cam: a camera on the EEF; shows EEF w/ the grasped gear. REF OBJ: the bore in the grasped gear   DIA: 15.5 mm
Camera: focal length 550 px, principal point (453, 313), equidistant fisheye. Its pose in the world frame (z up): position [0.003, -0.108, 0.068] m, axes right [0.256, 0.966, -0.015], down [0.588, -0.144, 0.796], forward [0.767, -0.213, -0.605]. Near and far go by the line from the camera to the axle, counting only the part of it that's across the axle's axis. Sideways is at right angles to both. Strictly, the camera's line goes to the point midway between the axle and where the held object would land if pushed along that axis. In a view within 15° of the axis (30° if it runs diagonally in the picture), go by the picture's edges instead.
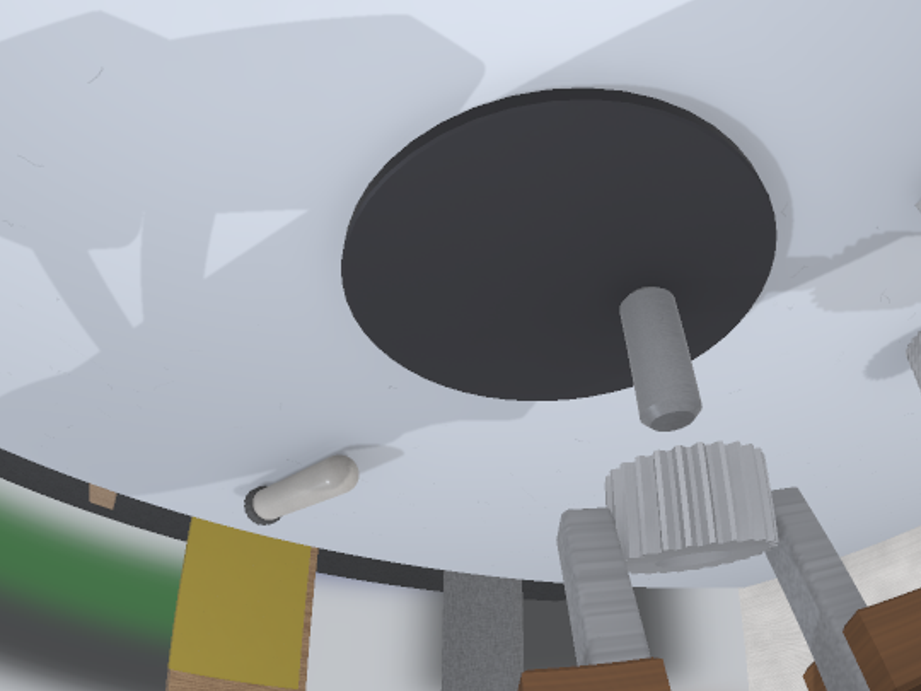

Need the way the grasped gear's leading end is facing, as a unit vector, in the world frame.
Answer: [-0.03, 0.04, -1.00]

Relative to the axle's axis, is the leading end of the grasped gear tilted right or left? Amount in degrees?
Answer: 3° right

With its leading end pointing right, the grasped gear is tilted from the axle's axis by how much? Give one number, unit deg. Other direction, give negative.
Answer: 3

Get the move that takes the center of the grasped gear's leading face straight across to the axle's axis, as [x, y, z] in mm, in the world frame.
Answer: [-1.4, -0.8, 0.0]

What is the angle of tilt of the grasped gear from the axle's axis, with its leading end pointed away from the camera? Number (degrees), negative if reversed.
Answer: -1

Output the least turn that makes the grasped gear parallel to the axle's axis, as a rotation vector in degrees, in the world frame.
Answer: [-2, -2, 0]

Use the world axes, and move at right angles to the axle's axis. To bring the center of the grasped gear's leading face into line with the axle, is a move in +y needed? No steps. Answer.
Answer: No

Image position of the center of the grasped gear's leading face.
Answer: (685, 472)

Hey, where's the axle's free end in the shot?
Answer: (672, 421)

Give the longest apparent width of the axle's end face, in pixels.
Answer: 45

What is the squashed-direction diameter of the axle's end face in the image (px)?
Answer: 18

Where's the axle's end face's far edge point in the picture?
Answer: (674, 430)

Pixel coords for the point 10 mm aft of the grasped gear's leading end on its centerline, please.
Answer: (690, 519)

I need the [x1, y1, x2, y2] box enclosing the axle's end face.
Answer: [650, 411, 695, 431]

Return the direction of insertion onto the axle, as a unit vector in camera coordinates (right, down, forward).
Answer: [0.01, -0.80, 0.61]

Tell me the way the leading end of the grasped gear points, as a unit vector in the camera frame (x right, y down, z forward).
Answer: [0.05, -0.82, 0.57]

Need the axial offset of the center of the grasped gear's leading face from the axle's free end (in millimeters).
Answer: 11.0

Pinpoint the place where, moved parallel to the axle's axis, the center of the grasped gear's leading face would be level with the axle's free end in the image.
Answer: (676, 424)
